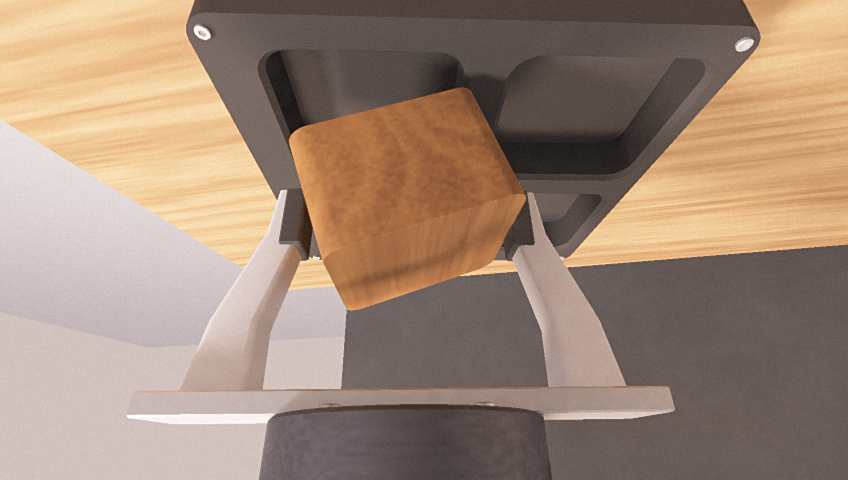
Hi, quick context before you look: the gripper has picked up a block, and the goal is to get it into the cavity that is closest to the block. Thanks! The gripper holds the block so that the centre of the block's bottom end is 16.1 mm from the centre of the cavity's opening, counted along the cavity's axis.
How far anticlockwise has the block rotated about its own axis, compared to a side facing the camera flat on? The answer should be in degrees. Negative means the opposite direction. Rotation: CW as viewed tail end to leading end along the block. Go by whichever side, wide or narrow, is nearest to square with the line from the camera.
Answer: -10

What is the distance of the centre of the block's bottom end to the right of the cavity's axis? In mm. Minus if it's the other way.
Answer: 6

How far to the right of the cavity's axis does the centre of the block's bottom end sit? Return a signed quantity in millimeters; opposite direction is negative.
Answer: 6

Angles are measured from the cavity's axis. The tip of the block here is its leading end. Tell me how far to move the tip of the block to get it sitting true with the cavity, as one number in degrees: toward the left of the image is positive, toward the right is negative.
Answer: -19°

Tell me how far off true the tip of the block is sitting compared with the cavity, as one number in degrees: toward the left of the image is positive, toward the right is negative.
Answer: 19°
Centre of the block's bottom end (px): (387, 163)
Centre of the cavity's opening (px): (371, 127)
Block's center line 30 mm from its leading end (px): (416, 237)
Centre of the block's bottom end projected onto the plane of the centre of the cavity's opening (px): (388, 127)
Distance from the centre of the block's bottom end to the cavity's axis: 6 mm
